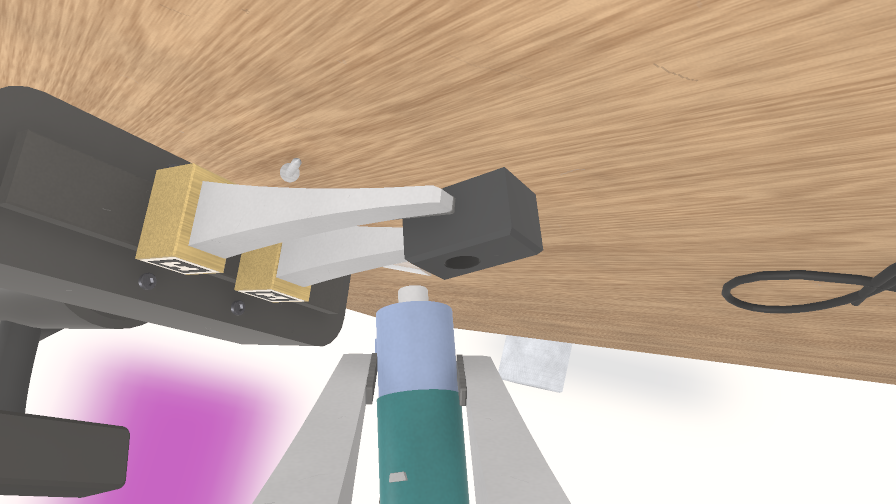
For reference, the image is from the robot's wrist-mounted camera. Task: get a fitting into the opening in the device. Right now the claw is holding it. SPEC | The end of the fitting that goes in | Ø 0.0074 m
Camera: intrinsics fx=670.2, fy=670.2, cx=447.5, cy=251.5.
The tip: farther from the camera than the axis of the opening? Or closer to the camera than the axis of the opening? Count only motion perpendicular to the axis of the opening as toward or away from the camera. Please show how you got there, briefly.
Tip at [412, 290], opening at [462, 262]
Gap along the axis ≈ 3.2 mm
Pushed straight in, it lands at [412, 278]
Its miss has a component of 11.8 px farther from the camera
Scale that way ≈ 1.45 px/mm
Offset = 11.8 / 1.45 = 8.1 mm
Answer: Farther
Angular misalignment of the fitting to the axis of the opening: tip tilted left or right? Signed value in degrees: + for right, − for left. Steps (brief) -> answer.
Tip at [412, 290]
30 mm back along its center line: [419, 413]
If it were straight, that would be at [419, 413]
The difference has a component of 0.0 px left
At about 4.36 px/mm, that's 0.0 / 4.36 = 0.0 mm
Its rear end leans asin(0.0 / 30) = 0° that way
Answer: 0
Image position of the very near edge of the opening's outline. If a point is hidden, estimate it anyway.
[462, 256]
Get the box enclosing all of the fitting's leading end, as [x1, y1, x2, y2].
[397, 285, 427, 294]
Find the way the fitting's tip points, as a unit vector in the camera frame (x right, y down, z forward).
[-0.07, -0.92, 0.38]
